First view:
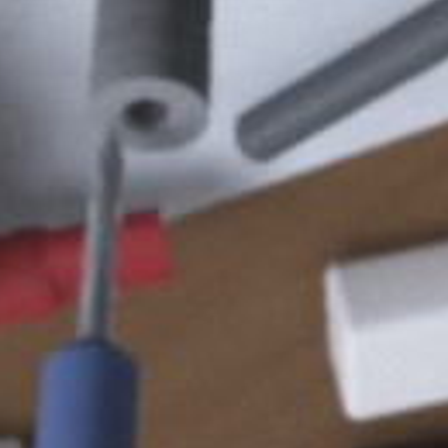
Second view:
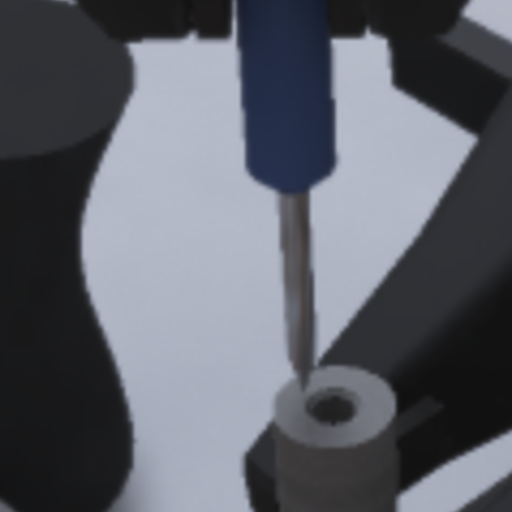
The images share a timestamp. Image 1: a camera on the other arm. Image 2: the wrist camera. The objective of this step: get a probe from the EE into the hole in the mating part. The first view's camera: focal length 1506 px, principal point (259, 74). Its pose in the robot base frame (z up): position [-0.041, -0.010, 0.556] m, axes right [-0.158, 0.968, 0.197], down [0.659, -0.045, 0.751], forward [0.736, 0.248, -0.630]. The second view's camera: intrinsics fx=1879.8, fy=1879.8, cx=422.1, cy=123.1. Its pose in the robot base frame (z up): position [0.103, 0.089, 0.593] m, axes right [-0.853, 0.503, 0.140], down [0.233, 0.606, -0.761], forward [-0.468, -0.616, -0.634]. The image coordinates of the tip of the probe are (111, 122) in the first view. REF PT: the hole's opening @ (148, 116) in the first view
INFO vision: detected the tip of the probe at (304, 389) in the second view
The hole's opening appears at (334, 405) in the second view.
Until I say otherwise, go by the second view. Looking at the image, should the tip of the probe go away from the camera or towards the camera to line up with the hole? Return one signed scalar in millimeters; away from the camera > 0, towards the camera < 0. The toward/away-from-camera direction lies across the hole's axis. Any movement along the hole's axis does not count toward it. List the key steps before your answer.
The second view: tip at (304, 389), hole at (334, 405)
The first view: tip at (111, 122), hole at (148, 116)
Let g be the gap along the axis, d the offset away from the second view's camera, and s the offset to the right in the second view
s ≈ -2.2 mm
In the second view it looks 1.4 mm out along the axis: 0.76 g + 0.65 d + 0.01 s = 1.4
In the first view it looks 0.7 mm out along the axis: 0.8 g - 0.3 d - 0.51 s = 0.7
Solving: g = 0.2 mm, d = 1.9 mm
Answer: -1.9
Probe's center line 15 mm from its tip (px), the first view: (98, 294)
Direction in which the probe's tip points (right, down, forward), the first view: [0.00, -0.78, 0.62]
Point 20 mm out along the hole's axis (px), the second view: (324, 188)
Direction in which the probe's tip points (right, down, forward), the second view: [0.01, 0.85, 0.53]
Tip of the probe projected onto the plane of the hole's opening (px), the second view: (304, 390)
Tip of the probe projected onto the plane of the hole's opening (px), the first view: (111, 121)
